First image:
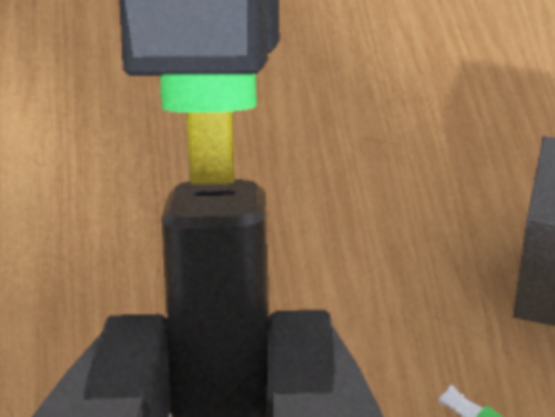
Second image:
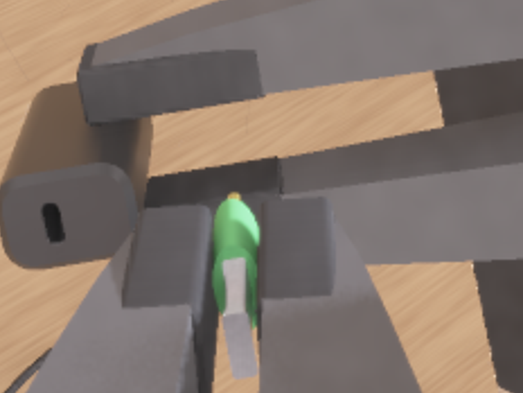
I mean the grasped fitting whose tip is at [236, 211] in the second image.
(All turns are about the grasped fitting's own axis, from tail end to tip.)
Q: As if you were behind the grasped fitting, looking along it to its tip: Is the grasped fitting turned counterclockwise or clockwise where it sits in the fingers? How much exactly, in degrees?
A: 5° counterclockwise
